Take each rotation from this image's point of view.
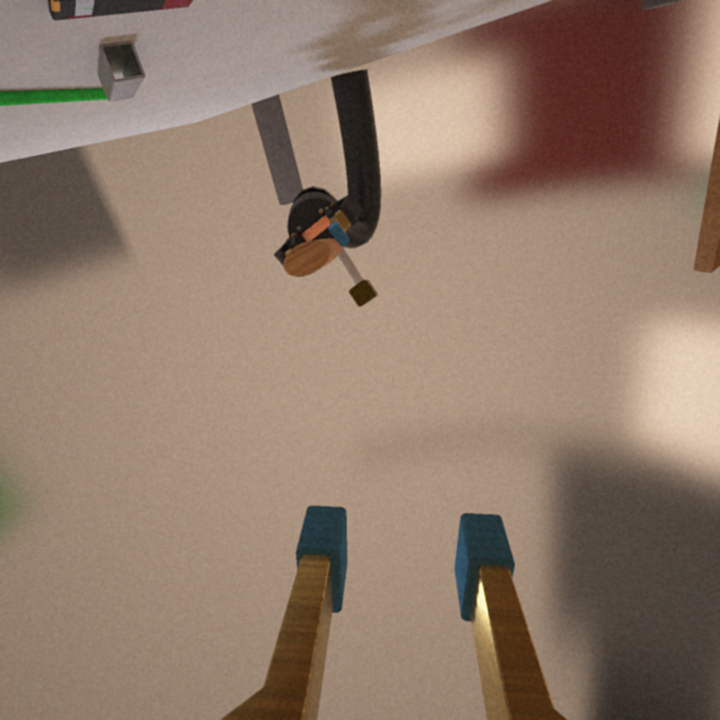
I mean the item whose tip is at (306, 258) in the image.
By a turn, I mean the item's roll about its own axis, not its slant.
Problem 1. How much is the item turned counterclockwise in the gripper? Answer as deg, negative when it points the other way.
-9
